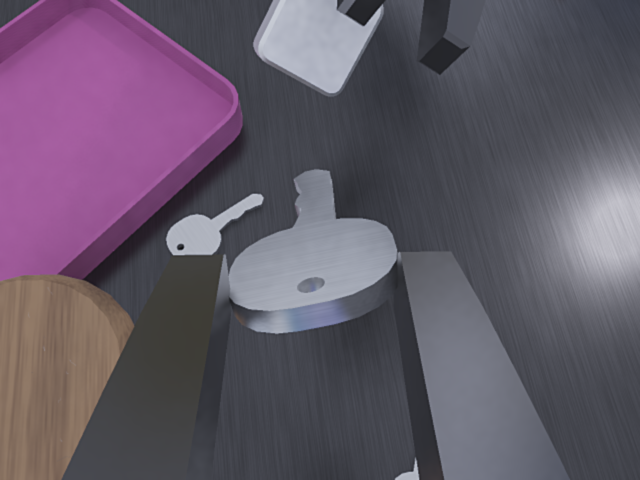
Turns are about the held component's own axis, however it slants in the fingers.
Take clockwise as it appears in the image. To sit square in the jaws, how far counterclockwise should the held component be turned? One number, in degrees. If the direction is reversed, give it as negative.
-12.3
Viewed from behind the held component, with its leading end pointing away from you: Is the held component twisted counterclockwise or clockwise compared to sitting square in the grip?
counterclockwise
